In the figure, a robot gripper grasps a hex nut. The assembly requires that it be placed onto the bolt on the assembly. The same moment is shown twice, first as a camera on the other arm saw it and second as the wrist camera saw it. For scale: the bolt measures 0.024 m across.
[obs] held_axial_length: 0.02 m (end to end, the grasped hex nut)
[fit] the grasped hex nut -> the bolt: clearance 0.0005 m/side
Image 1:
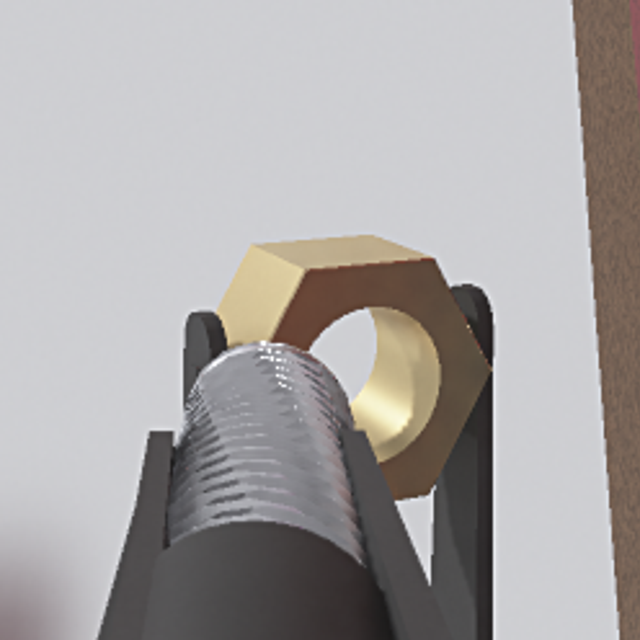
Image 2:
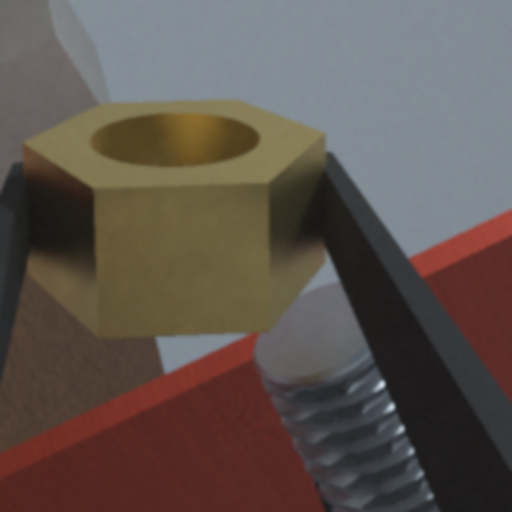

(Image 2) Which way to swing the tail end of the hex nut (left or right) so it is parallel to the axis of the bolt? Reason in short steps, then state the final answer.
Leading end at [177, 270]
20 mm back along its center line: [174, 140]
If it were straight, that would be at [117, 154]
The difference has a component of 57.6 px right
At about 6.88 px/mm, that's 57.6 / 6.88 = 8.4 mm
Its tail end leans asin(8.4 / 20) = 25° that way, so its leading end points left
Final answer: Left

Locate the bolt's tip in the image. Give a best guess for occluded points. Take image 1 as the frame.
[267, 421]

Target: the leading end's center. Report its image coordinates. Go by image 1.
[369, 387]

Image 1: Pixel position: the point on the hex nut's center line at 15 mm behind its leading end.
[325, 360]

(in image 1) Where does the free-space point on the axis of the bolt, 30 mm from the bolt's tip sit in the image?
[270, 360]

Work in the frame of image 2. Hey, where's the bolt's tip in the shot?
[320, 326]

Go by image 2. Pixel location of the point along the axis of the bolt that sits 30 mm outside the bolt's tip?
[235, 156]

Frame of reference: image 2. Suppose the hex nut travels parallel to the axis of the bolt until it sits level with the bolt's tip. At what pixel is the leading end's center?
[230, 371]

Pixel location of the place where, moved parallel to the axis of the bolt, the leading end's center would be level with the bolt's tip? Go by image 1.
[378, 426]

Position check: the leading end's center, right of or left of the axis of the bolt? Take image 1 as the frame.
Right

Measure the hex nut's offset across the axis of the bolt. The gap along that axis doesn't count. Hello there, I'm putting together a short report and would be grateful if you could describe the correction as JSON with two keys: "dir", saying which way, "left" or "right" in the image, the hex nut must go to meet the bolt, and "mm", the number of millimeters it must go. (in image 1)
{"dir": "left", "mm": 15.2}

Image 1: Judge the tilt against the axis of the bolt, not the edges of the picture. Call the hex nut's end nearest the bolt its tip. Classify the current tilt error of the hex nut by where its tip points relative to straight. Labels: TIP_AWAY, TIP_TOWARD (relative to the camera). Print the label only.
TIP_AWAY

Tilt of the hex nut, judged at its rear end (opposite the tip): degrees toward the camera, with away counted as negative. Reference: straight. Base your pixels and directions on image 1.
3°

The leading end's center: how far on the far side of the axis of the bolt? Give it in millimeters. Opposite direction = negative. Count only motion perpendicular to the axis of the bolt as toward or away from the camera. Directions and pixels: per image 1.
+1.8

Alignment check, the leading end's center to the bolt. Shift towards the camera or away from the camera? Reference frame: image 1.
Towards
